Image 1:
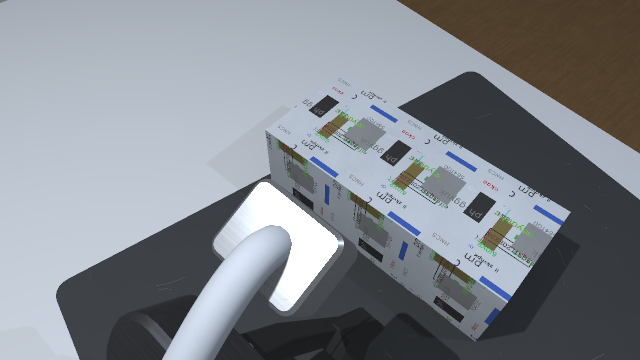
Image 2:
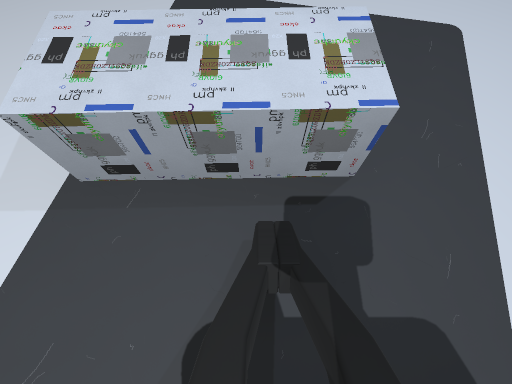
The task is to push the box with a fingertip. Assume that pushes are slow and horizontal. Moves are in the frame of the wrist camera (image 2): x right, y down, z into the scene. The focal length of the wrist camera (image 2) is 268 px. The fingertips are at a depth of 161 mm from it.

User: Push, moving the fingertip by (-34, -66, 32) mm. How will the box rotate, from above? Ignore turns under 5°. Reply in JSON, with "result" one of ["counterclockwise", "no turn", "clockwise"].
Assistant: {"result": "no turn"}

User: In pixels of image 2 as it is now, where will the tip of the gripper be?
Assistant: (223, 135)

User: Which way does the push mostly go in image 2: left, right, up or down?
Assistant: up
